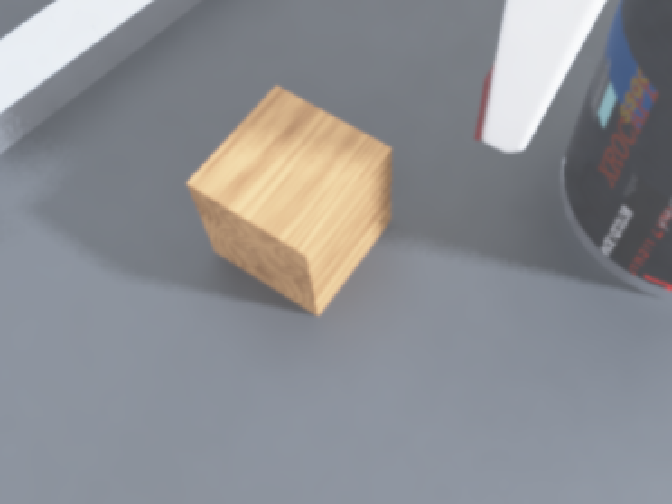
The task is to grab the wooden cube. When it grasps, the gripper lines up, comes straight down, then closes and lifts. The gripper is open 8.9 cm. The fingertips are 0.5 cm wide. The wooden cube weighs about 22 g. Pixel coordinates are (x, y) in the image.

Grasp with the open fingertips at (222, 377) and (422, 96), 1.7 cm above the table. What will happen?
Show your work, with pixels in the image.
Way in: clear.
The fingers overlap it by 1.6 cm from their tips.
Width at the pads: 3.2 cm
Once gripped, the pads press on it head-on.
Weight: about 22 g
Center of mass: (297, 203), 1.0 cm horizontally from the middle of where it's gripped
The pads can hold that.
Answer: It's held firmly, and lifts cleanly.
